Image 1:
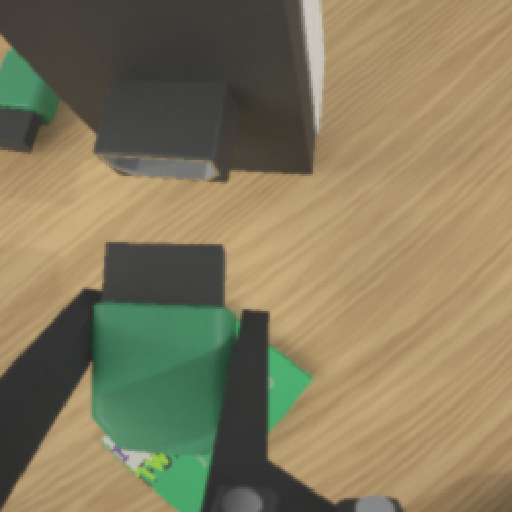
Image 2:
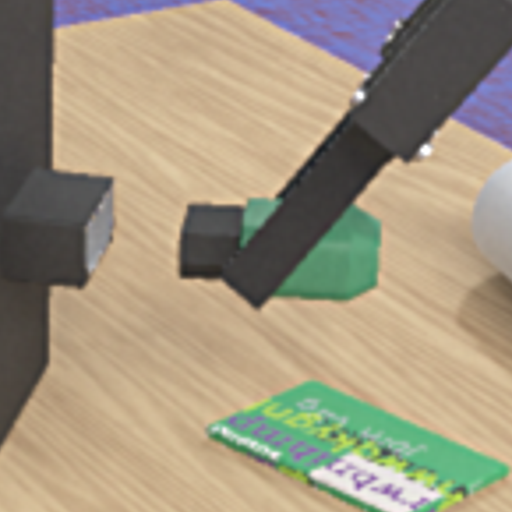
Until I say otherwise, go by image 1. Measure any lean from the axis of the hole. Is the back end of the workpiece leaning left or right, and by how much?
Right, 6°

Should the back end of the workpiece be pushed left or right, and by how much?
Left, 6°

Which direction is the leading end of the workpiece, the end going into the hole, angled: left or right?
left

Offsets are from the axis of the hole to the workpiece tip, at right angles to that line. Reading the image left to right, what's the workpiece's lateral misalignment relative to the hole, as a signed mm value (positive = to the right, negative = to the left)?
+5 mm

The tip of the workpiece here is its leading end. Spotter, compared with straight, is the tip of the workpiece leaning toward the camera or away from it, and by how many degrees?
Away from the camera, 3°
